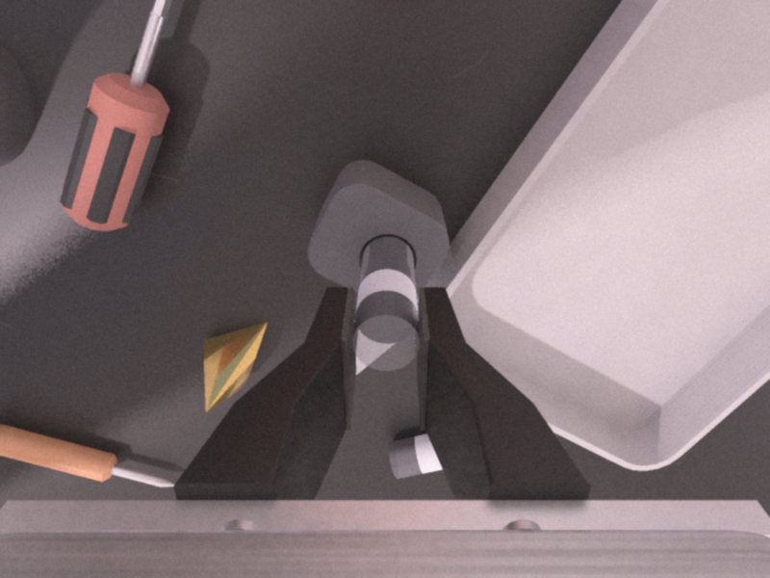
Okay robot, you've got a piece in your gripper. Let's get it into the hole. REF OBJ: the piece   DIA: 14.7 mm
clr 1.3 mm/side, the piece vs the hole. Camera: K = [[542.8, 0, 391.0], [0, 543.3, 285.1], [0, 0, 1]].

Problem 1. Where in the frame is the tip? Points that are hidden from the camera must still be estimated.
[388, 258]
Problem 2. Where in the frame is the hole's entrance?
[387, 260]
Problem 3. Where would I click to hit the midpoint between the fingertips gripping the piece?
[386, 330]
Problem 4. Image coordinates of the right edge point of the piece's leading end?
[410, 259]
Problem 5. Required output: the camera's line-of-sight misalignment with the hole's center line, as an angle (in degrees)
25.1
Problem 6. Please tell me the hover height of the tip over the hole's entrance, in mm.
3
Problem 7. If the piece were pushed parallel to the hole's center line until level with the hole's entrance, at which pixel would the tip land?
[388, 254]
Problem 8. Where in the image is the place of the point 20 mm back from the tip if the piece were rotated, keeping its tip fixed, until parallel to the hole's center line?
[387, 291]
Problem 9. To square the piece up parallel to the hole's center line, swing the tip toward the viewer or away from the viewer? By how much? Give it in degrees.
0.1 degrees toward
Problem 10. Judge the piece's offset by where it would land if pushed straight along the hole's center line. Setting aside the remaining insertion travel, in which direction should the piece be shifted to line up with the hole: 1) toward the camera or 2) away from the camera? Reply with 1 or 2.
2
